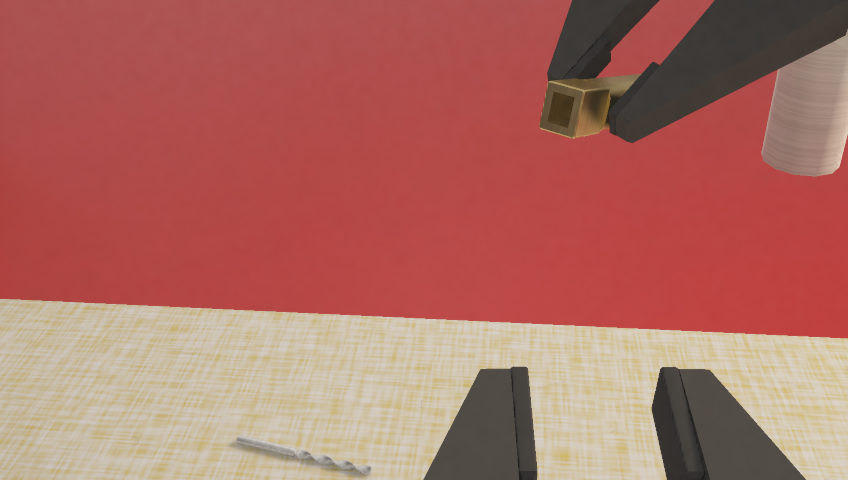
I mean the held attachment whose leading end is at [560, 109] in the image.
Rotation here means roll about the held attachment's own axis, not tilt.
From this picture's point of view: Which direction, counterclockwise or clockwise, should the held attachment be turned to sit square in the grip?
Clockwise
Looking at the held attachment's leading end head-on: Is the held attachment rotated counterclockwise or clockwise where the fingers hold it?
Counterclockwise
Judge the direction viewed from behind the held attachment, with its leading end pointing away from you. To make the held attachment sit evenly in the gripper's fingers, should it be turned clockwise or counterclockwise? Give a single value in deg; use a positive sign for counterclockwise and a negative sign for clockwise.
13
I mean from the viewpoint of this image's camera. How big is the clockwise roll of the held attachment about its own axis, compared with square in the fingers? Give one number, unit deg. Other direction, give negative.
-13
